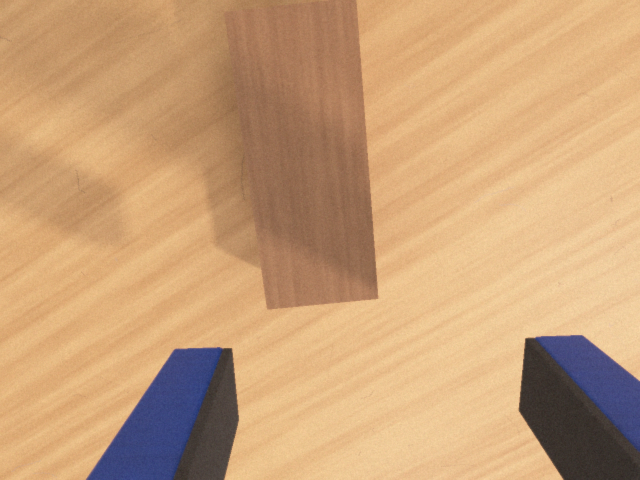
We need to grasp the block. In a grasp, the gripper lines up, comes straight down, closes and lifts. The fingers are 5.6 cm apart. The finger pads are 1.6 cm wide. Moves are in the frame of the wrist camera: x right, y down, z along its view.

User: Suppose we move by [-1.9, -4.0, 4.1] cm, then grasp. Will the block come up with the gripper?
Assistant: Yes

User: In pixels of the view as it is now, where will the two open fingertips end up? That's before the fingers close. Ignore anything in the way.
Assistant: [194, 199] and [392, 192]

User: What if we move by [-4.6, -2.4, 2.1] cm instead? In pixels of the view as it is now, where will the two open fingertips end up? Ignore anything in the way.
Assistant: [60, 256] and [293, 248]
